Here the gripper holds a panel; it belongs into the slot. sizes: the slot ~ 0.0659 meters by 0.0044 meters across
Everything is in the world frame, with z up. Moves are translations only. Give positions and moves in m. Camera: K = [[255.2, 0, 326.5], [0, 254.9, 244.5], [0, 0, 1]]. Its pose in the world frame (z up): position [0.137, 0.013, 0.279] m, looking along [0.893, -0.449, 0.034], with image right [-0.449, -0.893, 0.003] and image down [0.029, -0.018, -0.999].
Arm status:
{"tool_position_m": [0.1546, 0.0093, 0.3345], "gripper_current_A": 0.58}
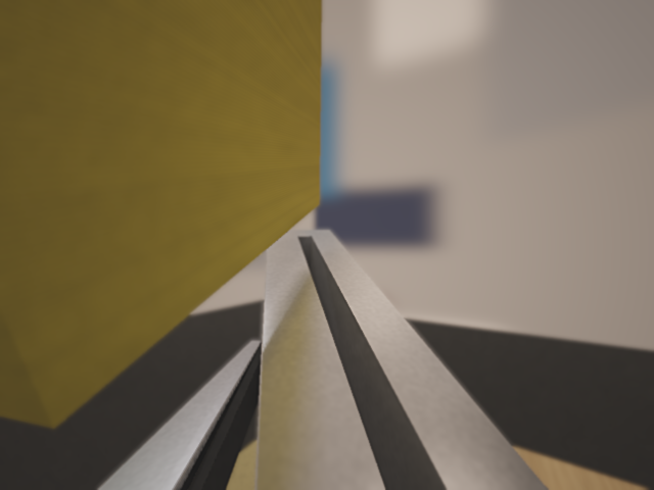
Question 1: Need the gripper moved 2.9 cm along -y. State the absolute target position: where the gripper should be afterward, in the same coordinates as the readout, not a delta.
[0.1546, -0.0197, 0.3345]
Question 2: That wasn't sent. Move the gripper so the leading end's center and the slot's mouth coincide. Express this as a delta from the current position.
[0.0002, -0.0105, -0.0086]
